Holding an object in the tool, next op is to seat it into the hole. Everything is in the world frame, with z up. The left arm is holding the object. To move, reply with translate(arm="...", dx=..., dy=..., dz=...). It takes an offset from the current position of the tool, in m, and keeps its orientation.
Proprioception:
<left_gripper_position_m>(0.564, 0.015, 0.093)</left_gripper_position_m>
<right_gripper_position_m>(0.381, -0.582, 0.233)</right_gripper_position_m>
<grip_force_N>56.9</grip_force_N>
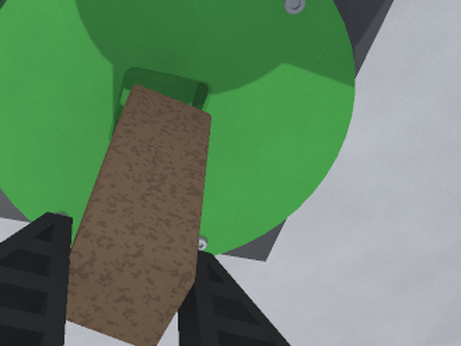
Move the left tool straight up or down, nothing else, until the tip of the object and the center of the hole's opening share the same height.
translate(arm="left", dx=0.000, dy=0.000, dz=-0.011)
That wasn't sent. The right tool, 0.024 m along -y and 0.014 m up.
translate(arm="right", dx=0.000, dy=-0.024, dz=0.014)
